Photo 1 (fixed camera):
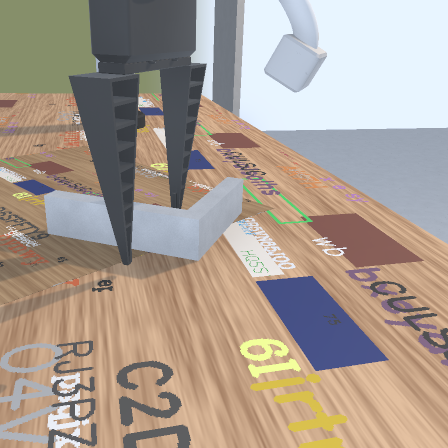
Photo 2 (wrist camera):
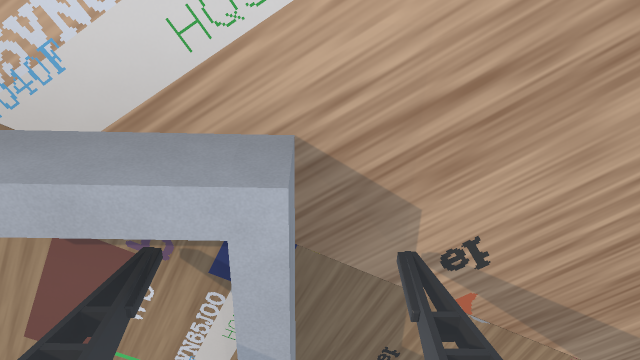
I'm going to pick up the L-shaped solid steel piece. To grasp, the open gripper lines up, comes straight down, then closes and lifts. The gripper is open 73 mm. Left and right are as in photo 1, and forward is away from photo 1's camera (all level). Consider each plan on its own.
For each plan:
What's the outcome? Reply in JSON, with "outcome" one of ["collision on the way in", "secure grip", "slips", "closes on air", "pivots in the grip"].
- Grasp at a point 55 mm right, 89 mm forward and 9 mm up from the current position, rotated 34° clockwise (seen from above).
{"outcome": "slips"}
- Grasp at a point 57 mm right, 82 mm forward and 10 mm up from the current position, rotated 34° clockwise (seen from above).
{"outcome": "slips"}
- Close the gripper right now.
{"outcome": "secure grip"}
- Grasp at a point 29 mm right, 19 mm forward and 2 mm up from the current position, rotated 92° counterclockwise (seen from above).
{"outcome": "secure grip"}
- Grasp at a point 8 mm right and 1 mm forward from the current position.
{"outcome": "secure grip"}
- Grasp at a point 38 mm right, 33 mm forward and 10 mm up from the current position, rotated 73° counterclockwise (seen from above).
{"outcome": "pivots in the grip"}
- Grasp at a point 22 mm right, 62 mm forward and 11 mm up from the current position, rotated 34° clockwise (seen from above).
{"outcome": "collision on the way in"}
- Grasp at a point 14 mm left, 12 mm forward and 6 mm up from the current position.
{"outcome": "secure grip"}
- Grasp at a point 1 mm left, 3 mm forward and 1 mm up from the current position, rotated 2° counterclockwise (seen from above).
{"outcome": "secure grip"}
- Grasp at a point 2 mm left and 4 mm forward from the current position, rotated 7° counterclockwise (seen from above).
{"outcome": "secure grip"}
